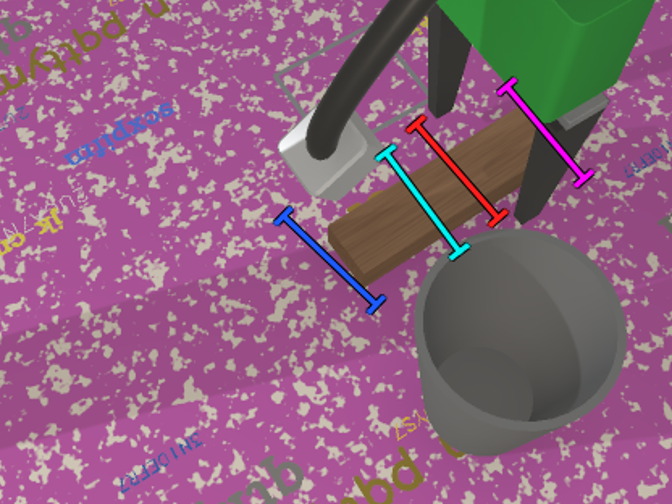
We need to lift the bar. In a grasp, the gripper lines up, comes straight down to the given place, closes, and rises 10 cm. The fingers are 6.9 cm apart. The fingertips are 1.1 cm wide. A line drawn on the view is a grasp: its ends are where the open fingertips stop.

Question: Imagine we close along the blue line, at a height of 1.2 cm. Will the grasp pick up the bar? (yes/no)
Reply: no
